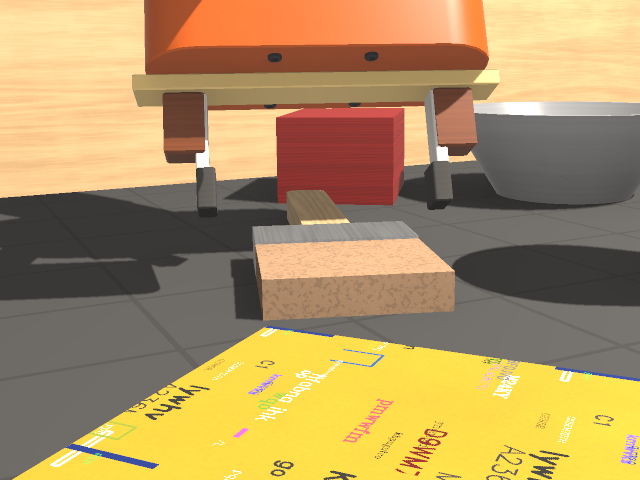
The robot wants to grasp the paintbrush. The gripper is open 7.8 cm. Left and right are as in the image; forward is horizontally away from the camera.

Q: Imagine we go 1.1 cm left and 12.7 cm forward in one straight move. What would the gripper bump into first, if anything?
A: The plastic block
